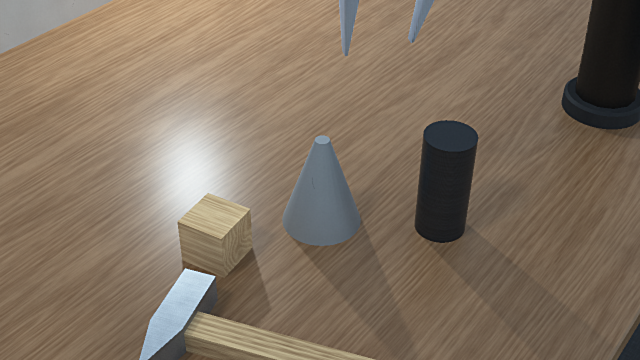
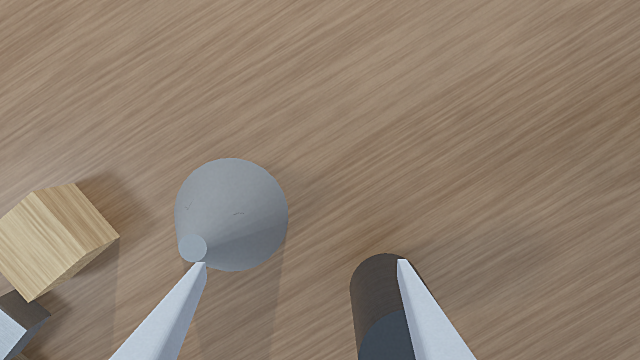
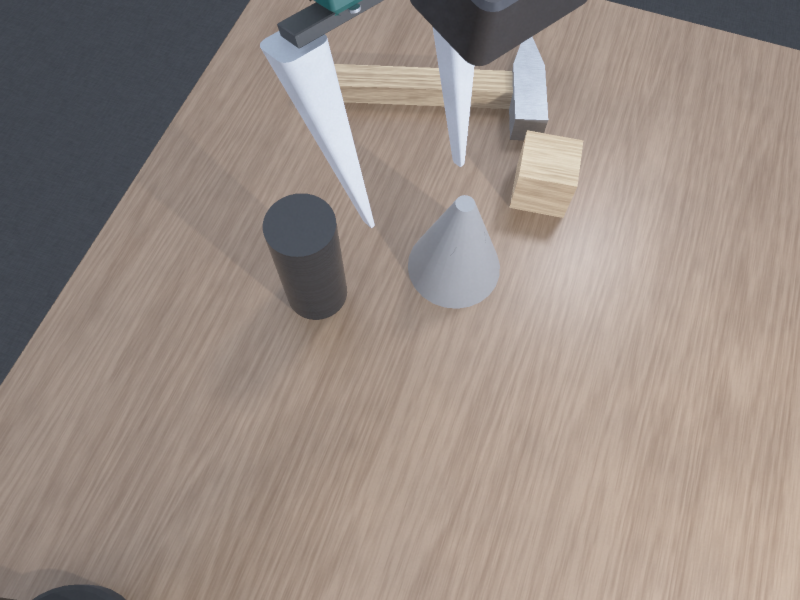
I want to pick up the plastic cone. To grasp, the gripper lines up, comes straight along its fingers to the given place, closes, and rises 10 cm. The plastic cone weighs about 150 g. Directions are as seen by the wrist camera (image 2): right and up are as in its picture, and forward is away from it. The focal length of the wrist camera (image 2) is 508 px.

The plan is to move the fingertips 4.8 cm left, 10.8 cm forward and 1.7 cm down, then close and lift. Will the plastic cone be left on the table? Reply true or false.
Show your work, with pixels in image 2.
Open fingertips: (160, 266) and (275, 264)
Their height above the table: 6.7 cm
Way in: clear.
The fingers overlap it by 0.5 cm from their tips.
They meet a corner or a slope.
That's too steep for friction to hold.
Answer: true

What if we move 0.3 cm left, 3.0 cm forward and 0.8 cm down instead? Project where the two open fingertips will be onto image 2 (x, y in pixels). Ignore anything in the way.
(216, 276) and (376, 274)

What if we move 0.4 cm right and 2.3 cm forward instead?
(230, 258) and (397, 256)

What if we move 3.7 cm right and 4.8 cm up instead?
(322, 120) and (514, 116)

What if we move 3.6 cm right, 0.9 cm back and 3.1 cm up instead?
(318, 172) and (521, 168)
